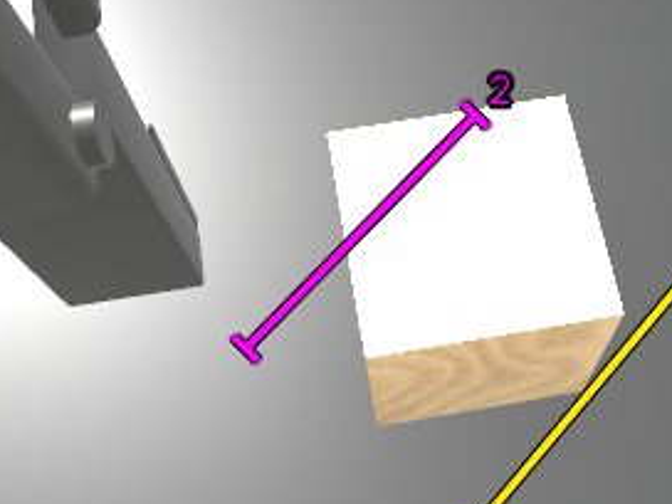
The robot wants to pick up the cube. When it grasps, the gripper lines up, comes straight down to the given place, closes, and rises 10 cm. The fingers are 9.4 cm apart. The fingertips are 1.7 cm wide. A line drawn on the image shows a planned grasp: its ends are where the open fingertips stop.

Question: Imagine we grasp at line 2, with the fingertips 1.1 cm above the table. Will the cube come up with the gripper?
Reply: No.
